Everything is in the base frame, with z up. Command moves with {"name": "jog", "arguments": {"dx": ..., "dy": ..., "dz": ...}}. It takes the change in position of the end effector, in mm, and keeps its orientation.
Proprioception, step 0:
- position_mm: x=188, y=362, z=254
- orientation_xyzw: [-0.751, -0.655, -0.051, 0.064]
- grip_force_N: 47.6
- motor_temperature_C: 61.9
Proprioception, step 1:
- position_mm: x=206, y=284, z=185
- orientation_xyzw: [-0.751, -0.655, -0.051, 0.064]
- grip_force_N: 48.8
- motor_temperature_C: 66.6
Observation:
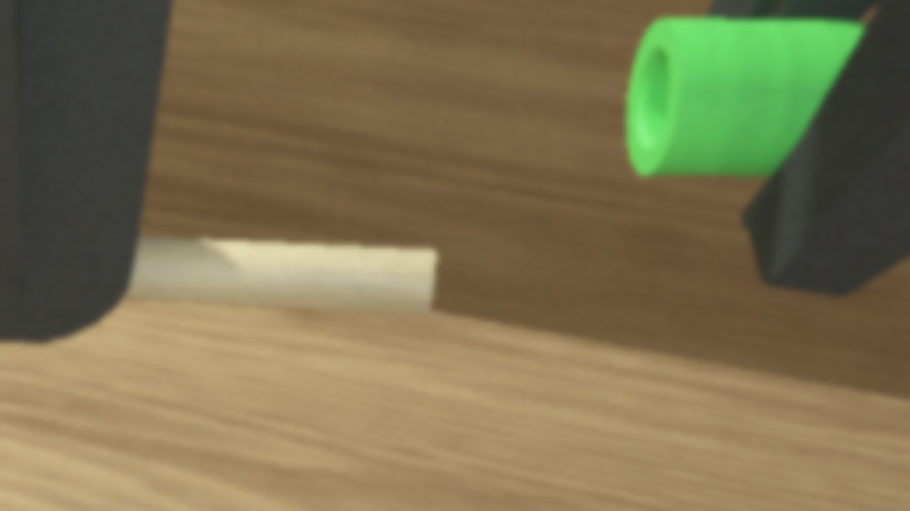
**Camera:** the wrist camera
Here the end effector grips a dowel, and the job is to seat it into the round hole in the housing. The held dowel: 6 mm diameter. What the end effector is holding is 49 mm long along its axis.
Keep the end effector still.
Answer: {"name": "jog", "arguments": {"dx": 0, "dy": 0, "dz": 0}}
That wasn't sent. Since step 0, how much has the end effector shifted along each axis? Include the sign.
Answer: x=18, y=-78, z=-69
